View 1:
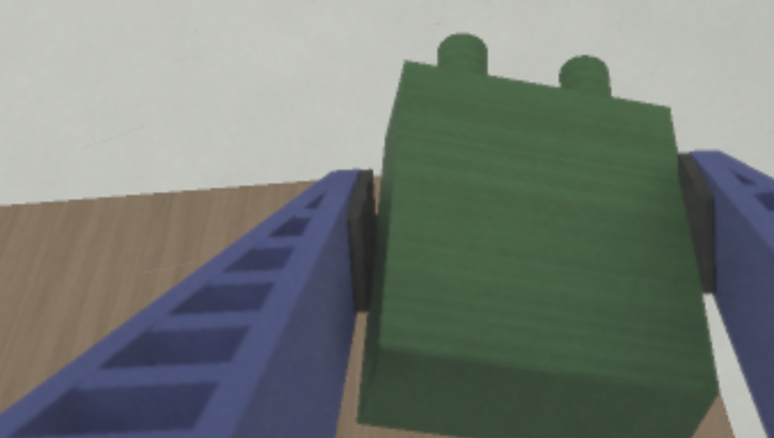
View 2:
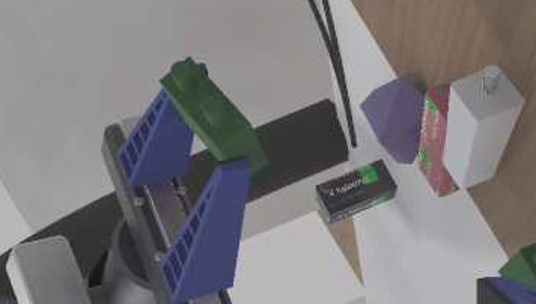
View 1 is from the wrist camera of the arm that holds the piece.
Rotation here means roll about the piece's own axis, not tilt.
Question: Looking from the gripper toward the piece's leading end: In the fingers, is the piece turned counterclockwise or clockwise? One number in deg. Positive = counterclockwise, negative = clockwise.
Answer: -16
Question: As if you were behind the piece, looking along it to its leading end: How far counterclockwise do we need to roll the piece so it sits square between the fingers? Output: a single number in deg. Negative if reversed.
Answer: 16
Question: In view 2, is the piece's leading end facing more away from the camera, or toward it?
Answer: toward
